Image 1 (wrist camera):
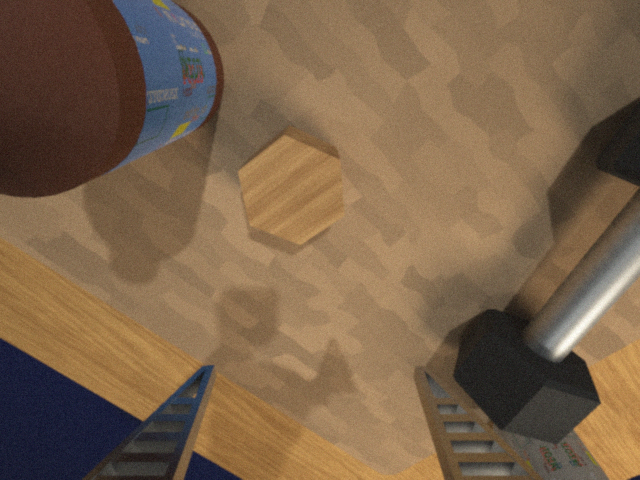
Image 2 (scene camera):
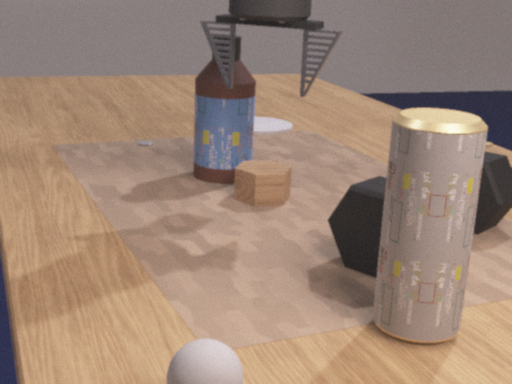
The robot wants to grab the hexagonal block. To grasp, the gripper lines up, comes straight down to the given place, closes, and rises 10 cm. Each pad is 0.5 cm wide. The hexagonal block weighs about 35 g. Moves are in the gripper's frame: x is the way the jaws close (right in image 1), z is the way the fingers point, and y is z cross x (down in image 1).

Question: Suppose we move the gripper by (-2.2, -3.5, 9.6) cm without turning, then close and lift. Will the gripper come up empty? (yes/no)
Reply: yes
